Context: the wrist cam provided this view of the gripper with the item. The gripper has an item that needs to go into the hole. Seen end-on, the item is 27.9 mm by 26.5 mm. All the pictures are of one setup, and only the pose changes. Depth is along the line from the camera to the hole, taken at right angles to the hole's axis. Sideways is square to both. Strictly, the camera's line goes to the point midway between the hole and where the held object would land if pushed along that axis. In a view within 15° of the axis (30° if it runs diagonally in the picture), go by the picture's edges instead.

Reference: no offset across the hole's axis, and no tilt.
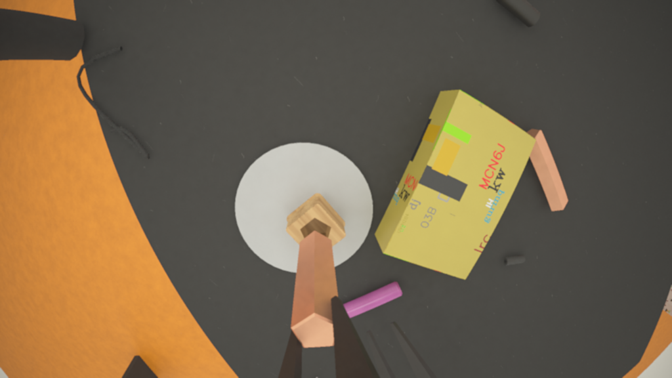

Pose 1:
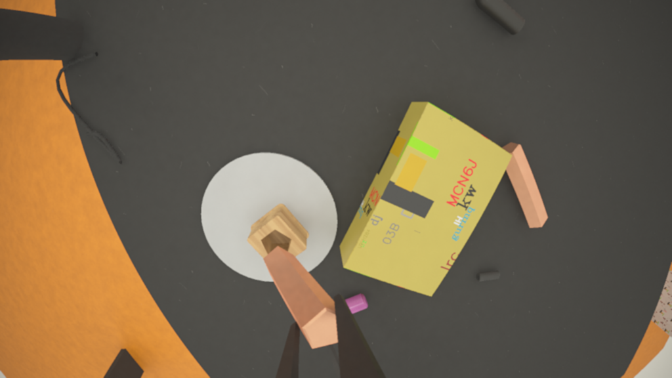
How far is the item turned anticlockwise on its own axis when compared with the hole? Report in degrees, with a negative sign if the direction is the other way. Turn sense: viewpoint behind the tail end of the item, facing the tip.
-2.8
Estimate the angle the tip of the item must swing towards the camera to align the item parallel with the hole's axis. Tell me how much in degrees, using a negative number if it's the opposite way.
13.1
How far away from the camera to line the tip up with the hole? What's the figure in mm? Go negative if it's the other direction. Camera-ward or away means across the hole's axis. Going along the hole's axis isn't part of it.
-1.7
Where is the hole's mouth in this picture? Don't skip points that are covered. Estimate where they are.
(276, 244)
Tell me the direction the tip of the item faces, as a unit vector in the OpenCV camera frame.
[-0.41, -0.13, 0.90]
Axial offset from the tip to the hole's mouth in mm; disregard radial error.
27.6 mm

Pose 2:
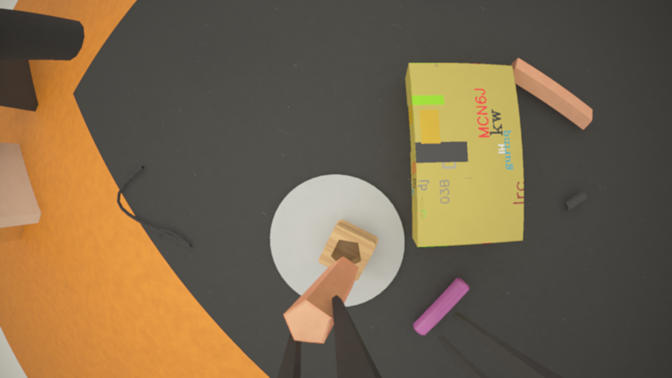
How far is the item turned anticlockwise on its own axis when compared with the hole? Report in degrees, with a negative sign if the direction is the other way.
-25.6
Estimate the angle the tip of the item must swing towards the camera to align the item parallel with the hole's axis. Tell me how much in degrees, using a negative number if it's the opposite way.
0.4
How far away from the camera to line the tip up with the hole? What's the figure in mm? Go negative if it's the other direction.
-10.5
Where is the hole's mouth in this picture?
(346, 253)
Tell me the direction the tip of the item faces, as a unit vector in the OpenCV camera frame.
[0.20, 0.00, 0.98]
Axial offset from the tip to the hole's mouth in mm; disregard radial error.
Can't tell exactly from this far: probably 0 to 30 mm. A closer look would help.

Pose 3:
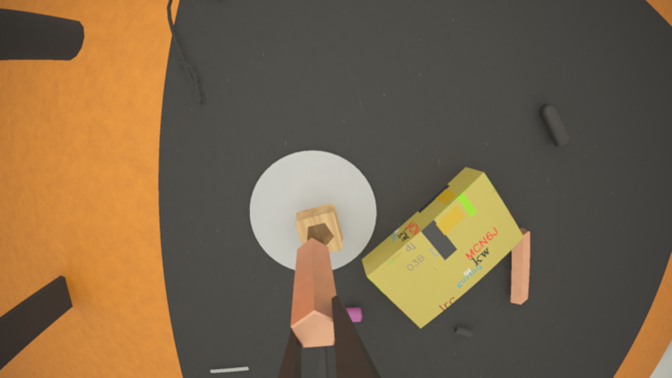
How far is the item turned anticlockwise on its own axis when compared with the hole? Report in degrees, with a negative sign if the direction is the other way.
25.3
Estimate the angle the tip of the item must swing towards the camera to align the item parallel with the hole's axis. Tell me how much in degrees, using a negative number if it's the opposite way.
-0.1
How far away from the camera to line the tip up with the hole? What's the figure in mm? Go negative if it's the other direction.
3.0
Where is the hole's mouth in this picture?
(319, 235)
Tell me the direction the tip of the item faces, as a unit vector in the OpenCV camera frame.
[-0.09, -0.20, 0.98]
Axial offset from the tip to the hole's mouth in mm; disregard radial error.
Can't tell exactly from this far: probably 29 to 62 mm. A closer look would help.

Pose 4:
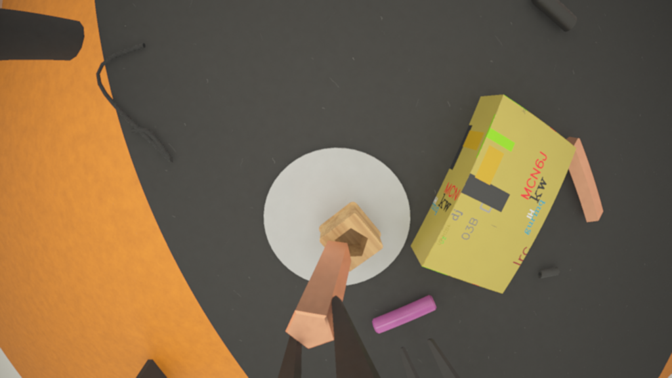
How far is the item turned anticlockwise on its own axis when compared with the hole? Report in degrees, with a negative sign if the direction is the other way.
27.9
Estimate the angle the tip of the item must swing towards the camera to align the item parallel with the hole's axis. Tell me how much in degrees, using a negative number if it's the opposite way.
3.9
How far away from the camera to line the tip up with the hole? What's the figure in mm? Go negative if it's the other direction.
-5.2
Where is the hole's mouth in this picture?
(351, 244)
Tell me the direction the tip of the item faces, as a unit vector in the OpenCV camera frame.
[0.13, -0.19, 0.97]
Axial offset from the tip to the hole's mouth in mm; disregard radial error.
7.1 mm

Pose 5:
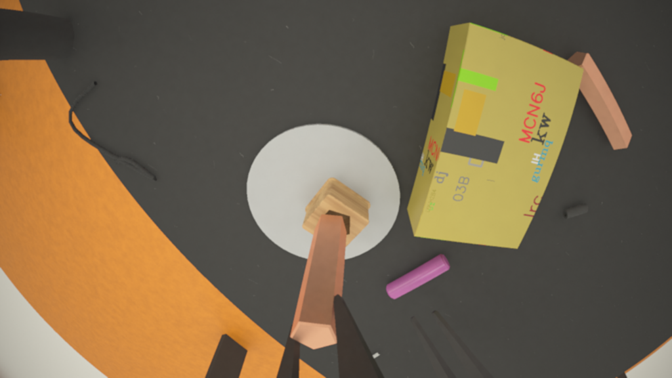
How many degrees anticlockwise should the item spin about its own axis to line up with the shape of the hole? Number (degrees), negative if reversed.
-13.8
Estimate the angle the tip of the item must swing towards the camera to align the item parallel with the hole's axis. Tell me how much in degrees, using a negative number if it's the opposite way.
0.0
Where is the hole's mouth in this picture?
(335, 224)
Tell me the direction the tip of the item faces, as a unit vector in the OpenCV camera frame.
[0.07, -0.45, 0.89]
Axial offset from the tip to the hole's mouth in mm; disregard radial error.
2.4 mm

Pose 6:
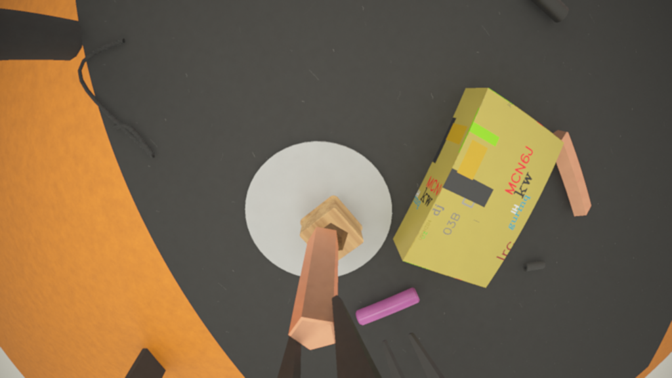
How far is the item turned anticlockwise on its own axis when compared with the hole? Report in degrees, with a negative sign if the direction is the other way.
21.7
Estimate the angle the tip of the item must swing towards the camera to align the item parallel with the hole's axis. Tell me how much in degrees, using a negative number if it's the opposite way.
-1.8
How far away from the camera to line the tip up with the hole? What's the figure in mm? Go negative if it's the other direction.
2.8
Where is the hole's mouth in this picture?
(331, 238)
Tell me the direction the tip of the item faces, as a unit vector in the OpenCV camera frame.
[0.01, -0.33, 0.94]
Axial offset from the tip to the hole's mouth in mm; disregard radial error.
7.8 mm

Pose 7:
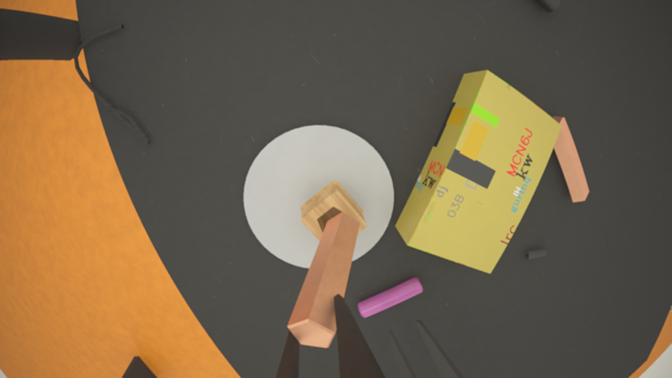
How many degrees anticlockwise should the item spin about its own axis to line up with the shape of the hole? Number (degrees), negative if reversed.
0.0
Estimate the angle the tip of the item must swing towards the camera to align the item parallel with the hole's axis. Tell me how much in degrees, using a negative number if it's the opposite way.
-9.1
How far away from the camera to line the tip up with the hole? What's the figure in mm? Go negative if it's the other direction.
0.1
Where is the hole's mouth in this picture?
(334, 223)
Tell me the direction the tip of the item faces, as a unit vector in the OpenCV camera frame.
[0.18, -0.45, 0.87]
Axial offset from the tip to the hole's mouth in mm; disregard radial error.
9.2 mm
